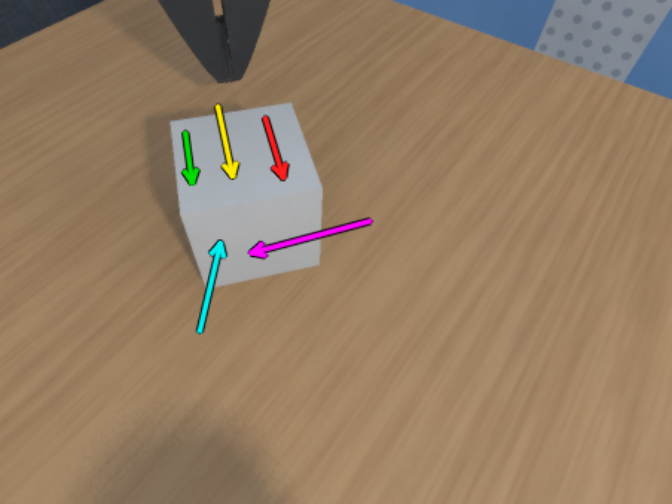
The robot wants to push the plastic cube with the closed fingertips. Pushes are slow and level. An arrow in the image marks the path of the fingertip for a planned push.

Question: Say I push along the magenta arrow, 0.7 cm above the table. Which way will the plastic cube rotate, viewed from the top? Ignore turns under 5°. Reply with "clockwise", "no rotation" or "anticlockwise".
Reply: clockwise

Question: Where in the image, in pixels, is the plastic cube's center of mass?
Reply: (248, 196)

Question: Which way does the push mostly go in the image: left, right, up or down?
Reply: left
